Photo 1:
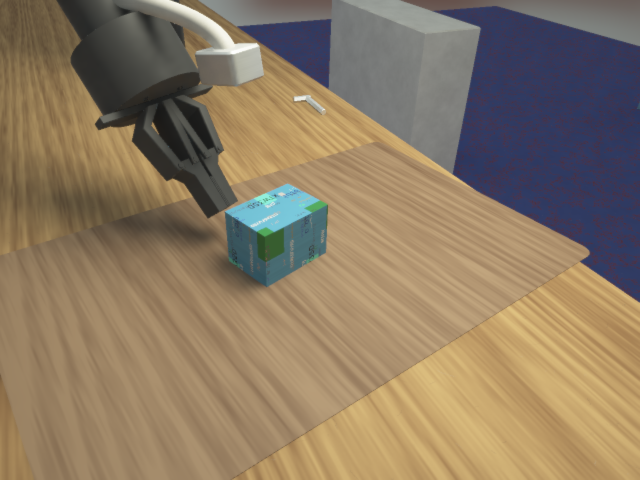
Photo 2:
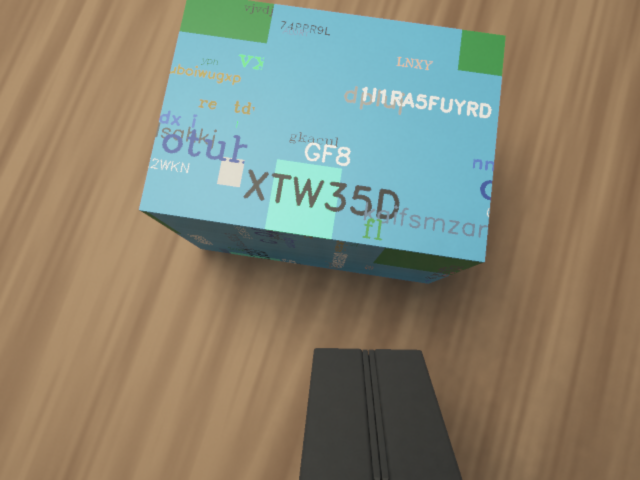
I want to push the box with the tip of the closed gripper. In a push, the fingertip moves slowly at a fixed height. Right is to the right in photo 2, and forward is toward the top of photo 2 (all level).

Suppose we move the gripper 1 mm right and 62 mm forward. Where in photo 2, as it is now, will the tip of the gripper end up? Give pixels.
[366, 117]

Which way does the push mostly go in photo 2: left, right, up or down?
up

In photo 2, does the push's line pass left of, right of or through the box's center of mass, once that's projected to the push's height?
Right of it

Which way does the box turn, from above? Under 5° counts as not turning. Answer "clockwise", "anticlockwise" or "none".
anticlockwise

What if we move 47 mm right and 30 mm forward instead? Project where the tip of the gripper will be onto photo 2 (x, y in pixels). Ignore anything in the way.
[568, 249]

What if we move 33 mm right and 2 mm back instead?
[517, 394]

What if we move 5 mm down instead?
[362, 381]
